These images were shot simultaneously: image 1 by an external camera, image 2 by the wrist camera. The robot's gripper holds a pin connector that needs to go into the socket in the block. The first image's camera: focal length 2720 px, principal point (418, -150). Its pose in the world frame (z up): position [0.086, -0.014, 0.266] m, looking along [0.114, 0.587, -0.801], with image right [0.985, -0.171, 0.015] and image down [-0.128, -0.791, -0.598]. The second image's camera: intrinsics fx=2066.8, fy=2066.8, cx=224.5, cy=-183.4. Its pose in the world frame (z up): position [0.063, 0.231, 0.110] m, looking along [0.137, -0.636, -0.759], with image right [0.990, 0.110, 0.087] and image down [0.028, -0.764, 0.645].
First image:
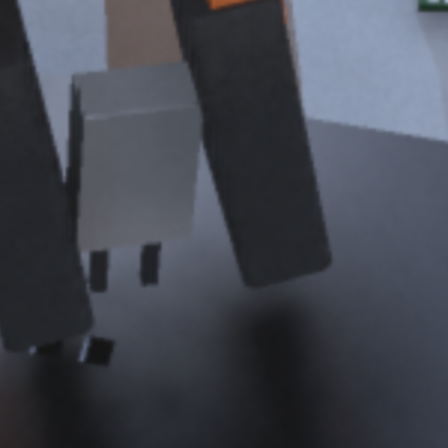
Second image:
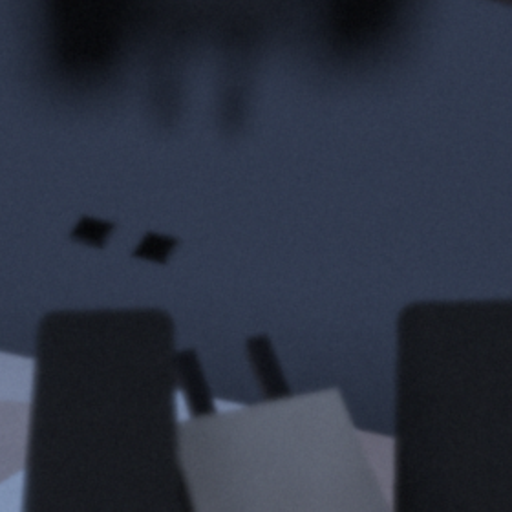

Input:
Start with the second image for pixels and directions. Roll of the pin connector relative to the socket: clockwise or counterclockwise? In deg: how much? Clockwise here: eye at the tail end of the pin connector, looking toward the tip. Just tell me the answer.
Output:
Counterclockwise, 26°
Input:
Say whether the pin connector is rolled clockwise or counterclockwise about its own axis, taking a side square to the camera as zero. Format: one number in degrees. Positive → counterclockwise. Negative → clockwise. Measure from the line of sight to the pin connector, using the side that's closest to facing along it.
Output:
-14
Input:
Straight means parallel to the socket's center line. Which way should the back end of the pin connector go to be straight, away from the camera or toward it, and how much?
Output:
Away from the camera, 12 degrees.
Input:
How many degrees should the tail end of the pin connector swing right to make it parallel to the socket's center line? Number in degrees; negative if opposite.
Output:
-10
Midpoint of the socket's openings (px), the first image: (73, 346)
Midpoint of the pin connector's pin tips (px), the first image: (123, 283)
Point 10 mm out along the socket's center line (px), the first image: (64, 300)
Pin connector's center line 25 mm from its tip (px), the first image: (136, 100)
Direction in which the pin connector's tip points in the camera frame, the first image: [-0.12, 0.78, 0.62]
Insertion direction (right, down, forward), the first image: [-0.01, 0.60, 0.80]
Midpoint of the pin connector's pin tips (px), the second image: (220, 351)
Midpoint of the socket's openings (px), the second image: (125, 240)
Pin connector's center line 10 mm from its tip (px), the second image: (259, 456)
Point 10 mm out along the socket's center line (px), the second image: (133, 358)
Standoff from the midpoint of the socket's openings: 10.1 mm
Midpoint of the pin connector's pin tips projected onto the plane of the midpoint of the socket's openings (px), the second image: (208, 232)
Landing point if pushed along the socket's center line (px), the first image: (130, 330)
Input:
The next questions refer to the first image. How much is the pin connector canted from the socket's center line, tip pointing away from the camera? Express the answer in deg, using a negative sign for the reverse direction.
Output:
-13
